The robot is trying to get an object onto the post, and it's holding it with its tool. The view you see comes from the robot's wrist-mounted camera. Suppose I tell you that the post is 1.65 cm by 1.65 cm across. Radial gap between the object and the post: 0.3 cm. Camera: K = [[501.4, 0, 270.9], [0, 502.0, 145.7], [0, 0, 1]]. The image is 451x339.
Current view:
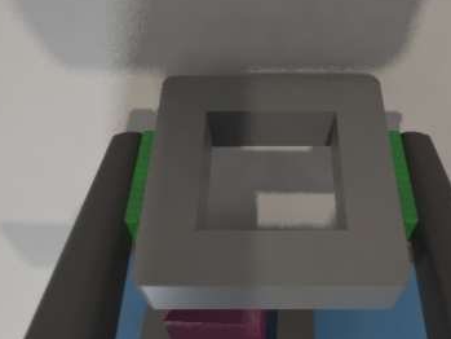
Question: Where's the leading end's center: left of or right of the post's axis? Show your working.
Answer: Leading end at (271, 198), post at (215, 272)
Gap along the axis ≈ 8.1 mm
Pushed straight on, it lands at (271, 222)
Its miss has a component of 60.1 px right
Scale that way ≈ 5.47 px/mm
Offset = 60.1 / 5.47 = 11.0 mm
Answer: right
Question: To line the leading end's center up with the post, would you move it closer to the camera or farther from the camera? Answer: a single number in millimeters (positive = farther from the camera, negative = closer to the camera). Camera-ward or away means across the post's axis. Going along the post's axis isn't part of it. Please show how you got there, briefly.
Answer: Leading end at (271, 198), post at (215, 272)
Gap along the axis ≈ 8.1 mm
Pushed straight on, it lands at (271, 222)
Its miss has a component of 44.1 px farther from the camera
Scale that way ≈ 4.88 px/mm
Offset = 44.1 / 4.88 = 9.0 mm
Answer: -9.0
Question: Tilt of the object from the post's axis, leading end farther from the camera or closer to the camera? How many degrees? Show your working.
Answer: If it were straight, the object would be seen about 34° from end-on
It's seen about 29° from end-on
Its back end leans 34 - 29 = 5° closer to the camera, so its leading end points farther from the camera
Answer: farther, 5°
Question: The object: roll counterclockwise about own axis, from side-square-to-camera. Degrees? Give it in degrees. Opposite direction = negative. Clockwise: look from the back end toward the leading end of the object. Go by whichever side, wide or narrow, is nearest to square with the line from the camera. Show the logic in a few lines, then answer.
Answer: Across its leading end, its midline runs from (161, 198) to (382, 198)
Square to the camera, that would run from (160, 199) to (382, 197)
So it's rolled about 0°
Answer: 0
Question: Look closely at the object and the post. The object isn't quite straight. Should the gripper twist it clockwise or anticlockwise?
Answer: clockwise
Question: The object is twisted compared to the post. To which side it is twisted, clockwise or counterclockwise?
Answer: Counterclockwise
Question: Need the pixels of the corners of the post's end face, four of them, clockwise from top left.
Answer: (185, 239), (252, 241), (248, 307), (174, 305)
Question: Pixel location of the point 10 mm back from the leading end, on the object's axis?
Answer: (271, 168)
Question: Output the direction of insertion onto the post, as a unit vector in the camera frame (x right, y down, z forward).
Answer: [0.00, 0.64, 0.77]
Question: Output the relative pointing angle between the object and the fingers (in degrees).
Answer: 85°
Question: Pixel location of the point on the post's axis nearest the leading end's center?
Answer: (211, 250)
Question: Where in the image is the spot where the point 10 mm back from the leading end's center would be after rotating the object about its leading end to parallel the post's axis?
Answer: (271, 163)
